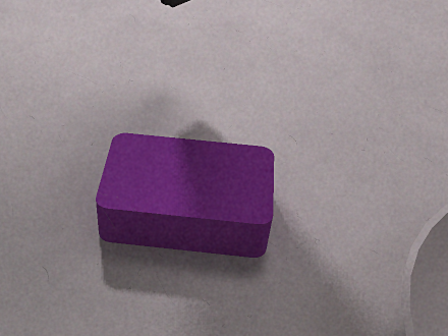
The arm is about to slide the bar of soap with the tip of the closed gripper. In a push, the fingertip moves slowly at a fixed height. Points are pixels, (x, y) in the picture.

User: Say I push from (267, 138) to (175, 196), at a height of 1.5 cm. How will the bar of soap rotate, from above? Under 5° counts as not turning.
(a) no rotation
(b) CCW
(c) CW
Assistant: c
